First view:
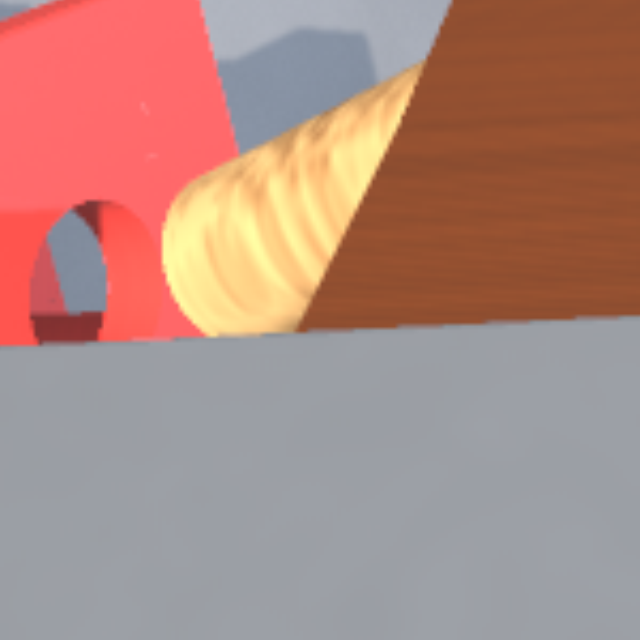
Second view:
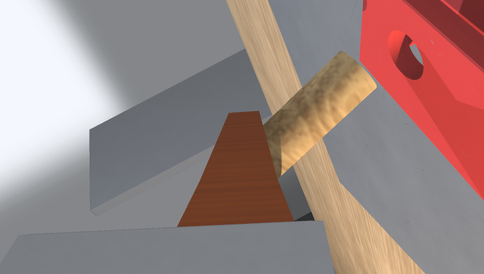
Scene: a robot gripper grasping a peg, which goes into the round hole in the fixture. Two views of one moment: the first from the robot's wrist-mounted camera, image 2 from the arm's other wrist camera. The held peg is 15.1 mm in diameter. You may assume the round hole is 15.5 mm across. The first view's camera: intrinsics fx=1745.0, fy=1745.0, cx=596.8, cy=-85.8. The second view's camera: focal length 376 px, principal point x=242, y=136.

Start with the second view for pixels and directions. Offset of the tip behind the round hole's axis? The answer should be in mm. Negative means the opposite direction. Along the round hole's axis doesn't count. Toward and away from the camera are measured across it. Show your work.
The second view: tip at x=357, y=69, round hole at x=404, y=55
The first view: tip at x=240, y=257, round hole at x=98, y=291
Let g be the gap along the axis, d the offset away from the second view's camera, and s the offset downward in the second view
s ≈ -2.8 mm
In the second view it looks 12.6 mm out along the axis: 0.89 g + 0.46 d + 0.01 s = 12.6
In the first view it looks -2.5 mm across the axis (down is positive): -0.99 d - 0.15 s = -2.5
Solving: g = 12.7 mm, d = 2.9 mm
Answer: 2.9
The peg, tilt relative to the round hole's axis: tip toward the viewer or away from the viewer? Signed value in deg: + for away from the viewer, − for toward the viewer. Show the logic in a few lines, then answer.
If it were straight, the peg would be seen about 69° from end-on
It's seen about 81° from end-on
Its back end leans 81 - 69 = 12° away from the viewer, so its tip points toward the viewer
Answer: -12
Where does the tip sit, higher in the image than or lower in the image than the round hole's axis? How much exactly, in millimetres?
Higher, 2.8 mm
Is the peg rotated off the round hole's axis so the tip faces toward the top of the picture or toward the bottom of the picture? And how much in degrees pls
Up, 16°
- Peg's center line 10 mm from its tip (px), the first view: x=313, y=224
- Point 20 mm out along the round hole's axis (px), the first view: x=285, y=286
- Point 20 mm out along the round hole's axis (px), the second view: x=343, y=88
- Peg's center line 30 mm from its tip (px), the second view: x=283, y=139
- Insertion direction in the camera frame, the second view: [0.88, -0.47, 0.02]
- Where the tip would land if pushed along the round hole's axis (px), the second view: x=395, y=49
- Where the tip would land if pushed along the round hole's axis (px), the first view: x=126, y=261
